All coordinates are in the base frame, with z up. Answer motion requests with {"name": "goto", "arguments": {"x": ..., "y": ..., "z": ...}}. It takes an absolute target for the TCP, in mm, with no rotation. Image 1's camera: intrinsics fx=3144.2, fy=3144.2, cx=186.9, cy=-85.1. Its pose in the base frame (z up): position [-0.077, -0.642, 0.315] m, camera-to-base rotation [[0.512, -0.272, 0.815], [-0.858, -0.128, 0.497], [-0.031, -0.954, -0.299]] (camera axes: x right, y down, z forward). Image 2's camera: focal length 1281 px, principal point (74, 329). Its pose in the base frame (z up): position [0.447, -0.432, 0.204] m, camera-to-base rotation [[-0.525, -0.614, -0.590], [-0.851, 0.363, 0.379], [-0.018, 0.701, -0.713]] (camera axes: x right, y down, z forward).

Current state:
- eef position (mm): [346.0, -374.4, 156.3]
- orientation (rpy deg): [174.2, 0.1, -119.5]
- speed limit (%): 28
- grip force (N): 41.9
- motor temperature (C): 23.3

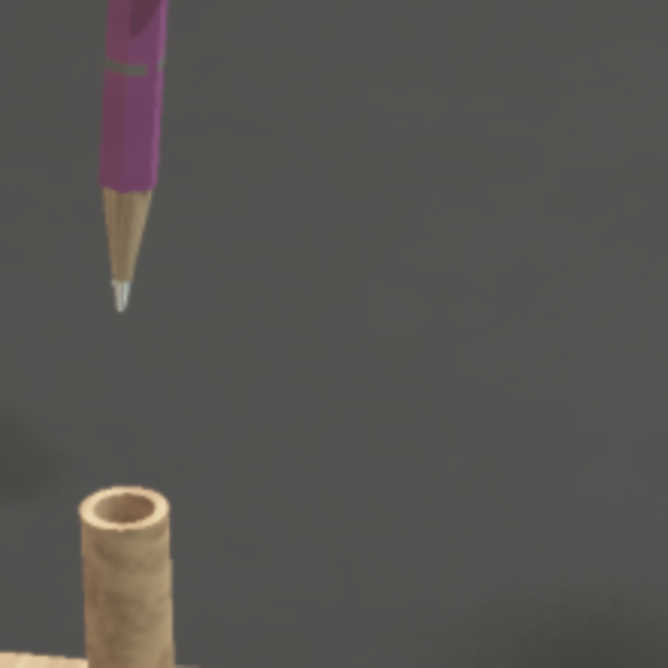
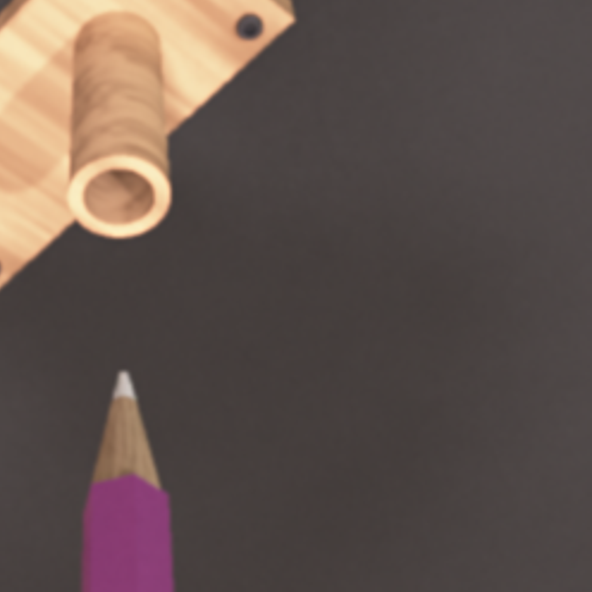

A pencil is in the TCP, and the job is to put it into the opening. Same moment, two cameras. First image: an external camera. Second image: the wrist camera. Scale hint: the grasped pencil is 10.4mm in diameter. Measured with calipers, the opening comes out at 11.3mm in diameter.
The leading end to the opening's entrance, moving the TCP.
{"name": "goto", "arguments": {"x": 345.6, "y": -373.7, "z": 118.3}}
